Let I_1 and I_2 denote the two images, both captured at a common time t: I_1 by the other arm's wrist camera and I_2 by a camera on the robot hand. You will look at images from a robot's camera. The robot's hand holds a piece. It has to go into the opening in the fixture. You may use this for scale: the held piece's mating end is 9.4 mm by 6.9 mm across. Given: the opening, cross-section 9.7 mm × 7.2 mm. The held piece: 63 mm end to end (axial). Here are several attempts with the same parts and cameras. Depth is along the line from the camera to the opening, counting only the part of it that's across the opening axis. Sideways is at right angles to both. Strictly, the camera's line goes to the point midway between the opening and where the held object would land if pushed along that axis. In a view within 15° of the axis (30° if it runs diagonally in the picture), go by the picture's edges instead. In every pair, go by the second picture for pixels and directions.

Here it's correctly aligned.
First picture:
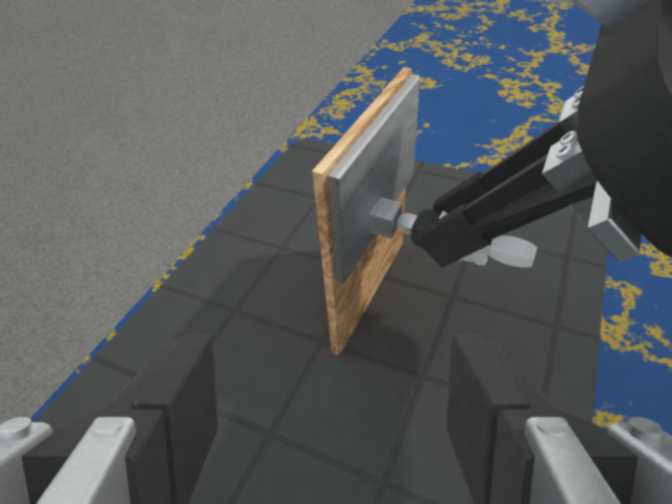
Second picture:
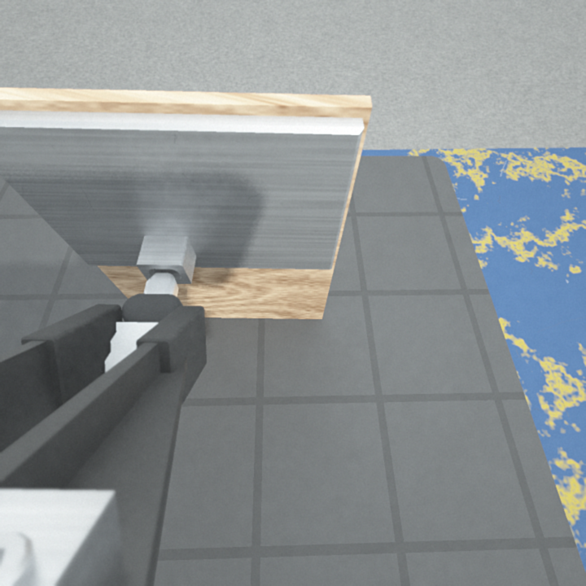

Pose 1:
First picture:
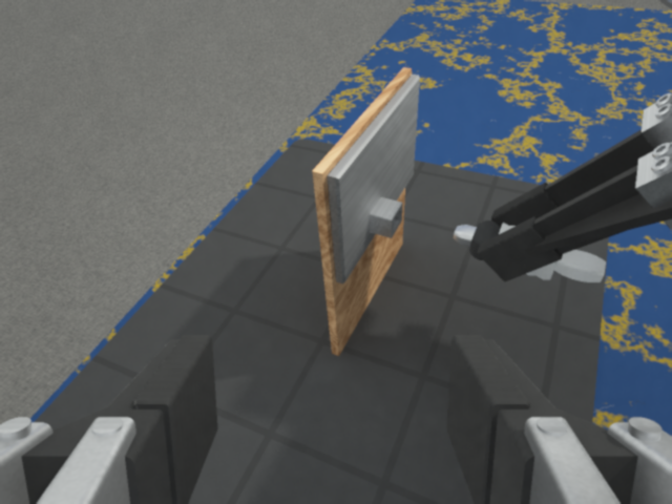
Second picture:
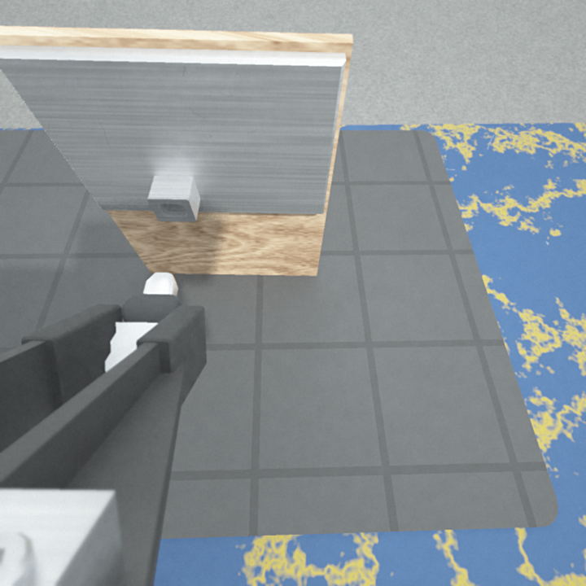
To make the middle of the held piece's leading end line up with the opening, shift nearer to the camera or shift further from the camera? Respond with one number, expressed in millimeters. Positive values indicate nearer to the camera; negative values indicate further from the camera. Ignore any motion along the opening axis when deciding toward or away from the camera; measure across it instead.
-1.1
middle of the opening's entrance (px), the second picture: [172, 210]
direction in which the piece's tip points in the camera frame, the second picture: [0.01, -0.89, 0.46]
